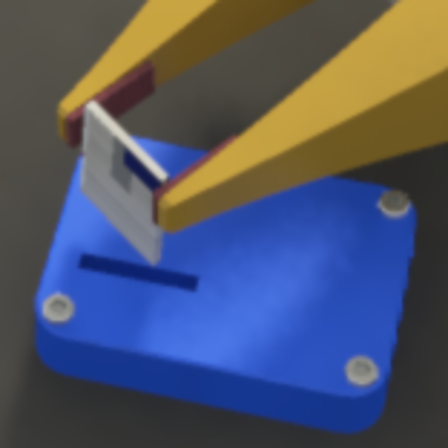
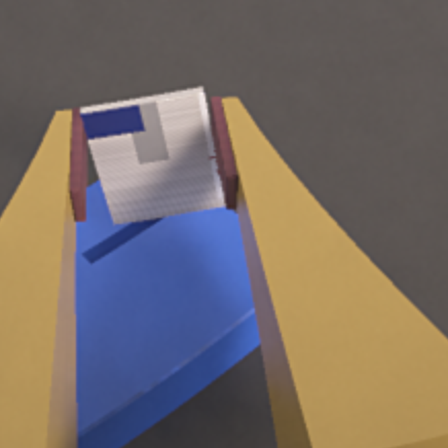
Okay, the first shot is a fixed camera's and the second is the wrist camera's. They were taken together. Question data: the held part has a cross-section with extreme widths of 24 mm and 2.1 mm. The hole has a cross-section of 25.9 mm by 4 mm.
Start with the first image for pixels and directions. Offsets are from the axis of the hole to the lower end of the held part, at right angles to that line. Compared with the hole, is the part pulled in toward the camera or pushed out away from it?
Pushed out
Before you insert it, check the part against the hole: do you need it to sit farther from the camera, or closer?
Closer
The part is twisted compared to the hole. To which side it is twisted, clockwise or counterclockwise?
Clockwise
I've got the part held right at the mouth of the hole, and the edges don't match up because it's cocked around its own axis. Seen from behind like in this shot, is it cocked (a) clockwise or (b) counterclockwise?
a
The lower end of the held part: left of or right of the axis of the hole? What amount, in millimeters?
Left, 4.3 mm
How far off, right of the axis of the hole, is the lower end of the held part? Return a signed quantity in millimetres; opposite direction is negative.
-4.3
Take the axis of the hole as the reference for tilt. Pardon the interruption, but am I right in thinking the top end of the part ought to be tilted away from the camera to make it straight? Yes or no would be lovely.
Yes
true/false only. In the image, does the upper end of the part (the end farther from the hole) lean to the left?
false
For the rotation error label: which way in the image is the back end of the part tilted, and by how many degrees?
Right, 2.3°
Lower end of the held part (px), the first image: (119, 225)
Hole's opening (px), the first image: (138, 272)
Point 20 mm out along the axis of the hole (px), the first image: (140, 215)
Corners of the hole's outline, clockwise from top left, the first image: (82, 252), (199, 276), (195, 292), (77, 267)
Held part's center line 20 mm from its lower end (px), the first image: (124, 173)
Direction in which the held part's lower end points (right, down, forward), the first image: [-0.06, 0.70, 0.71]
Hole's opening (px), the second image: (133, 229)
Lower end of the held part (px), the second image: (169, 213)
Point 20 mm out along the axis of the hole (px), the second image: (121, 166)
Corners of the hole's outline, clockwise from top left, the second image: (80, 254), (172, 196), (183, 205), (91, 264)
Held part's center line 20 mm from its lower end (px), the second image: (152, 146)
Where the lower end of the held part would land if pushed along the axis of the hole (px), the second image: (171, 231)
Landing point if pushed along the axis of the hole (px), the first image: (119, 242)
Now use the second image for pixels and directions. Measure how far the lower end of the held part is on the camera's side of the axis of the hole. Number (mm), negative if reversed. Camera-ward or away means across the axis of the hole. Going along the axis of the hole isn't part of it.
2.3
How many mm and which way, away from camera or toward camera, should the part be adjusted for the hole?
2.3 mm away from the camera.
